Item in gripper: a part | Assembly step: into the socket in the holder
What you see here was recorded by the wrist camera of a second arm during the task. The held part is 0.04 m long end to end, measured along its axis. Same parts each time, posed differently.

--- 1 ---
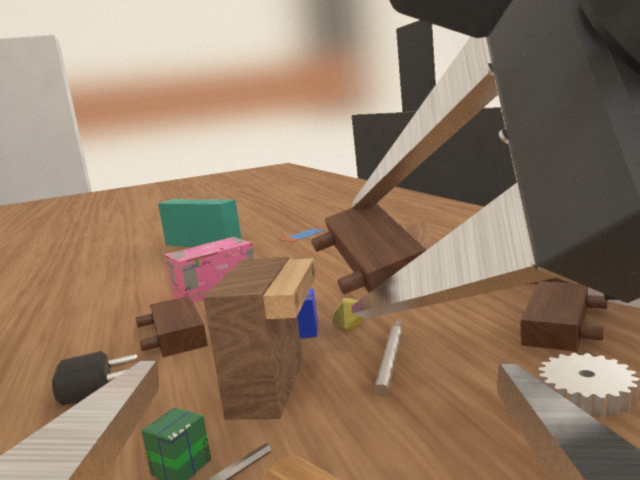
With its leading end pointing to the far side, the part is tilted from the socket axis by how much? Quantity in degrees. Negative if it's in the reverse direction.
-17
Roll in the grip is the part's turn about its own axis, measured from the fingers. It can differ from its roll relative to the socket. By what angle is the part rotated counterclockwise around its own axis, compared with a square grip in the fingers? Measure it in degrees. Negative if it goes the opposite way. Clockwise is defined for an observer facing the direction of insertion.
-26
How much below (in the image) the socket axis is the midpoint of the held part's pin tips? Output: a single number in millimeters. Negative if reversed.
-9.2
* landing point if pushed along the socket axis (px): [303, 266]

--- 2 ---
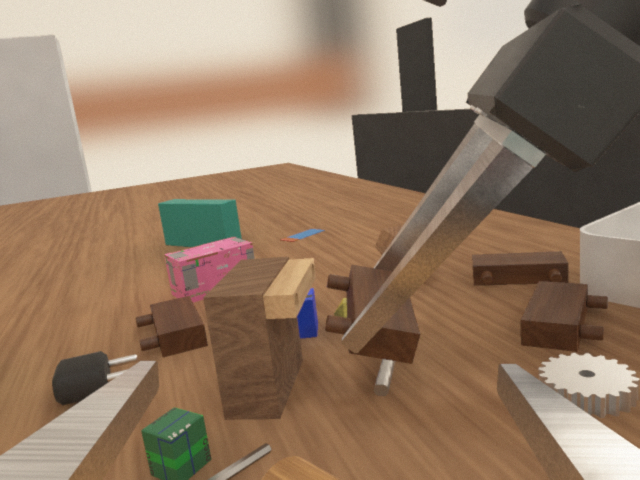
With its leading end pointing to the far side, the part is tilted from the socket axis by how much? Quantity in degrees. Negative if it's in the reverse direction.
-14
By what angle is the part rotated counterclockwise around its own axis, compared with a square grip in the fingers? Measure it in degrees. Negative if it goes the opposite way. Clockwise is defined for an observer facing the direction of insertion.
3
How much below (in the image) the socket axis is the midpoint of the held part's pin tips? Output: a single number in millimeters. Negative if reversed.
7.9
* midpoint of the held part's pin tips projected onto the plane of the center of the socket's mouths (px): [305, 301]

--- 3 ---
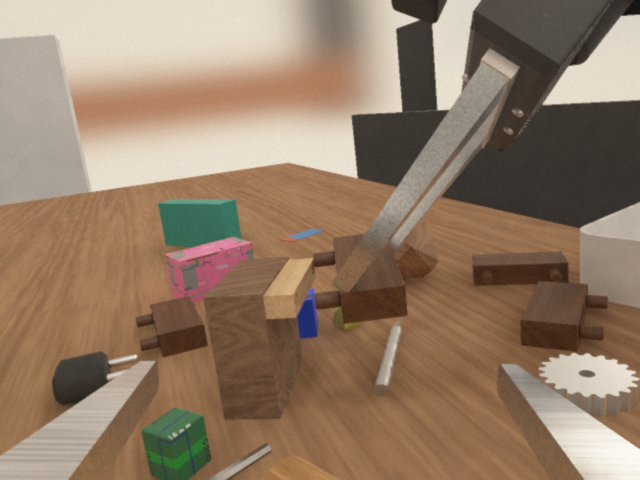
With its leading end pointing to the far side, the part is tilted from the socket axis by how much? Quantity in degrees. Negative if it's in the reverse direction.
-8
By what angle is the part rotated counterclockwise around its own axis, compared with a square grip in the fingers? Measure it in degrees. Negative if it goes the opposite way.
26
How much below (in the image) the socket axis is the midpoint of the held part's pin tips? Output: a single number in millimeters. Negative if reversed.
-2.5
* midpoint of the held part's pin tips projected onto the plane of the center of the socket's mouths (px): [305, 280]

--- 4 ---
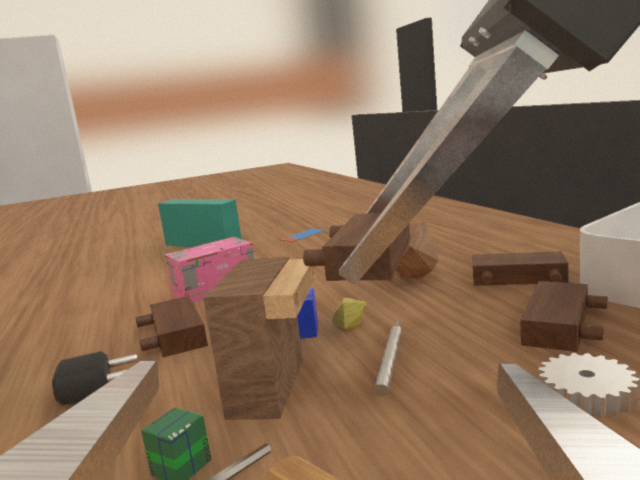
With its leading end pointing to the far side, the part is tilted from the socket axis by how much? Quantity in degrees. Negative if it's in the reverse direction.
7
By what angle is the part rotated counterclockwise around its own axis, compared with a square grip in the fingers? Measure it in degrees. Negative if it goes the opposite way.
0
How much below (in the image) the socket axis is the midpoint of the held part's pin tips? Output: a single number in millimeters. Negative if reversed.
-19.4
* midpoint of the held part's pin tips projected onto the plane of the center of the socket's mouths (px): [301, 245]
